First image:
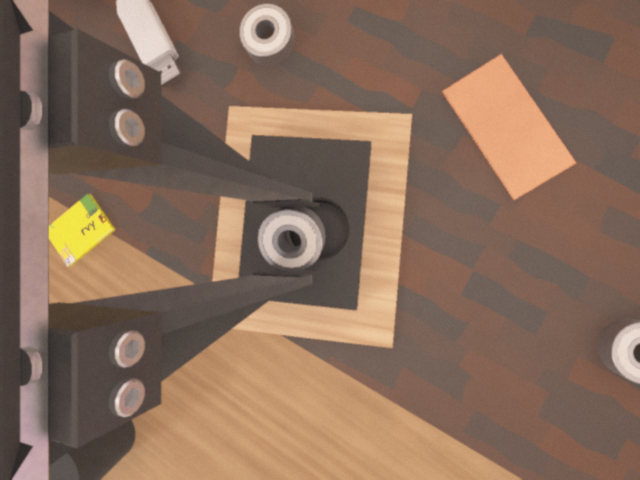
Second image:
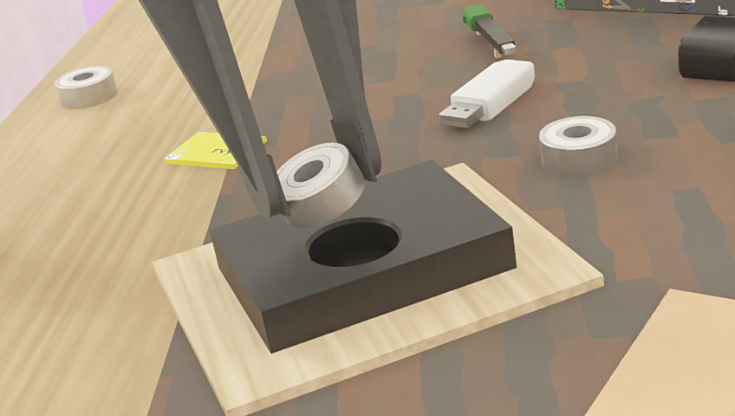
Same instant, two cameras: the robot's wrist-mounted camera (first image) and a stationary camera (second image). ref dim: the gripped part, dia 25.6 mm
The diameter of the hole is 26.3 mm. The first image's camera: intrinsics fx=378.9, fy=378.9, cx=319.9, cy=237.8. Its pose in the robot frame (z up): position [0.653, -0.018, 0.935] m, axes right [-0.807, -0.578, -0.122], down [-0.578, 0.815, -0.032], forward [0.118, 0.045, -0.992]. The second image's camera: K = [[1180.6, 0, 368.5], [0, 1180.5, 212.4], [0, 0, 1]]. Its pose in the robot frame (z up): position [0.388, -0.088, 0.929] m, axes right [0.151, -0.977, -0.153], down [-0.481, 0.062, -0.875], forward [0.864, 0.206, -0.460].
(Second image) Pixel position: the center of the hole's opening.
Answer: (352, 241)
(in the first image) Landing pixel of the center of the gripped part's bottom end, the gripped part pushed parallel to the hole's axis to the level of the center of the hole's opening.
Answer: (299, 236)
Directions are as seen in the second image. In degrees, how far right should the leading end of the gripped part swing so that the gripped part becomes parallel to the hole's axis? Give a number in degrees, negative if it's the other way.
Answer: -17.3
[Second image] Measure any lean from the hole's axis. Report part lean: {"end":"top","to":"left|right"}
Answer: {"end":"top","to":"left"}
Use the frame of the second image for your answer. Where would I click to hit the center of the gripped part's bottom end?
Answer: (324, 198)
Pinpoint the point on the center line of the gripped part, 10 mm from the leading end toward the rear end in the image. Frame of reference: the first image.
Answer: (289, 241)
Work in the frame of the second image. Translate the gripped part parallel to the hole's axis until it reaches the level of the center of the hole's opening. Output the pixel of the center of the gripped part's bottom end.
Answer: (331, 234)
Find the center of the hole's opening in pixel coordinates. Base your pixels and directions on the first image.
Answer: (317, 229)
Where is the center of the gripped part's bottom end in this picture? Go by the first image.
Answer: (294, 234)
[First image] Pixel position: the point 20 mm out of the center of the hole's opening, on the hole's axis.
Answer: (310, 226)
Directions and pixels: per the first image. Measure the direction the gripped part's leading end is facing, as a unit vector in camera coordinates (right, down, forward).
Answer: [0.14, -0.28, 0.95]
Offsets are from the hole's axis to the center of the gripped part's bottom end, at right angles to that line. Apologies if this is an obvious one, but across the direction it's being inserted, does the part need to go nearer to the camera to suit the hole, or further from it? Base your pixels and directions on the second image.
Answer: nearer
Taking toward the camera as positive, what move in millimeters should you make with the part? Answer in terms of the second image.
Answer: 6.3 mm
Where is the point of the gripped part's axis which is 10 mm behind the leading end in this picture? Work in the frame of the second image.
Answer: (308, 171)
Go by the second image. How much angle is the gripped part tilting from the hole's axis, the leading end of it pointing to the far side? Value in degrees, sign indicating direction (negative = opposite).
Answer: 5.0
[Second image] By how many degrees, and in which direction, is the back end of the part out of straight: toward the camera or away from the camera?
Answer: 5.0°, toward the camera
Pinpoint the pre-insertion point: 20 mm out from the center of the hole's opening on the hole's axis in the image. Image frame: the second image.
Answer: (341, 179)
